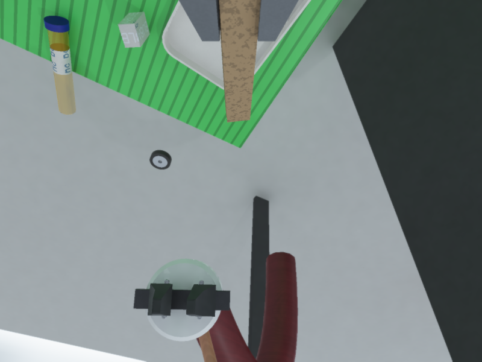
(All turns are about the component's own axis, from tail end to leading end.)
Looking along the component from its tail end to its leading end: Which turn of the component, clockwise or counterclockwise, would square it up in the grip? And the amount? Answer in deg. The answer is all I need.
clockwise, 7°
